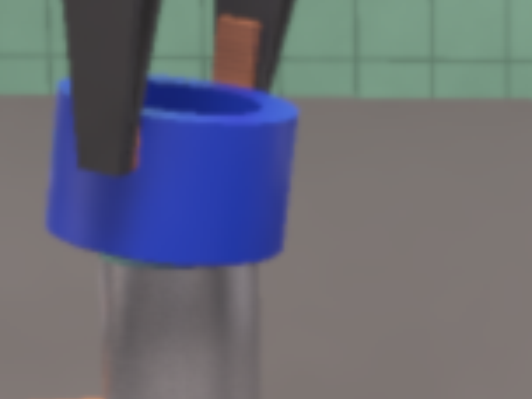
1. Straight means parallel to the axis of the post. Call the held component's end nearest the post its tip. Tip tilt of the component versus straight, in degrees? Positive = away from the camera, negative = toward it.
+3°
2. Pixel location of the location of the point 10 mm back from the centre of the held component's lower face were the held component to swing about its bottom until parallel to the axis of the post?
(163, 166)
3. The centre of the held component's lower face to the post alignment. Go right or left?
right
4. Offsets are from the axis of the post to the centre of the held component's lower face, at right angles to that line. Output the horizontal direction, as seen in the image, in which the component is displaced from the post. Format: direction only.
left
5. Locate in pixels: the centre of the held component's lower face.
(165, 237)
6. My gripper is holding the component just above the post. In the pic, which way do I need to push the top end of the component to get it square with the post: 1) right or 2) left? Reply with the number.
2
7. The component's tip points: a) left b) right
a
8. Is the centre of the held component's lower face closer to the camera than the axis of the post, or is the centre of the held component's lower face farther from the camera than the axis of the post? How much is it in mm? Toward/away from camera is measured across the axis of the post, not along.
Hard to tell from this view: somewhere between 11.0 mm closer and 1.0 mm farther. I'd look again from closer, or from another side.
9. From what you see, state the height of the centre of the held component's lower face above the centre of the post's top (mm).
2.6
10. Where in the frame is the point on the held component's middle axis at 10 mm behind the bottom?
(172, 167)
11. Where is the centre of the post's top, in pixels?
(179, 254)
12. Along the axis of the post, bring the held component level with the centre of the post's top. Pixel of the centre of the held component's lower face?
(165, 255)
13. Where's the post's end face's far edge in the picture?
(178, 239)
